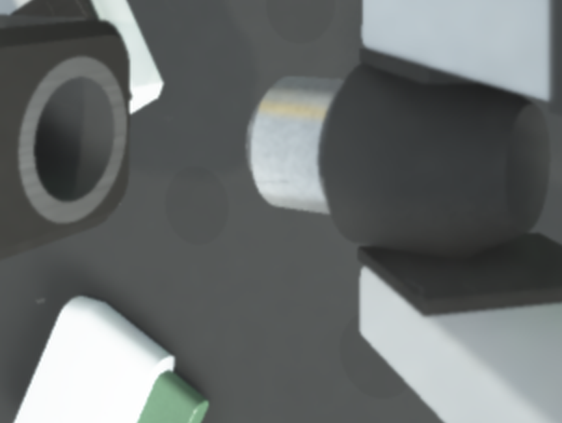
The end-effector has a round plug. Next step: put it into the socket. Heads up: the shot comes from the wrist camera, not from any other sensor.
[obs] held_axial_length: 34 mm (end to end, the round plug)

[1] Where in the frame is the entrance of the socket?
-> [75, 138]
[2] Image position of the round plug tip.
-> [271, 138]
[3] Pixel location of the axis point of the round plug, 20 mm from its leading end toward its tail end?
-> [414, 155]
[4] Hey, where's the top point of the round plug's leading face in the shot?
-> [276, 94]
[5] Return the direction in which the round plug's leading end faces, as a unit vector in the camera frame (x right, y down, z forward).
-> [-0.87, 0.00, 0.50]
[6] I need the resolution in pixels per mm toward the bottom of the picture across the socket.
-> 7.8
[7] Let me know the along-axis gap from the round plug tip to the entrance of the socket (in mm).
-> 26 mm
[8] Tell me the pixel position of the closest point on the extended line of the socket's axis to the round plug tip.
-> [247, 157]
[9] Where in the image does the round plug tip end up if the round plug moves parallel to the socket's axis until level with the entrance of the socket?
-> [104, 122]
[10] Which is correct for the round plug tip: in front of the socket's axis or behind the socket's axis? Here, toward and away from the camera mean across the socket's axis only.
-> Behind
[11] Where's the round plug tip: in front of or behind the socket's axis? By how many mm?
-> Behind, 5 mm
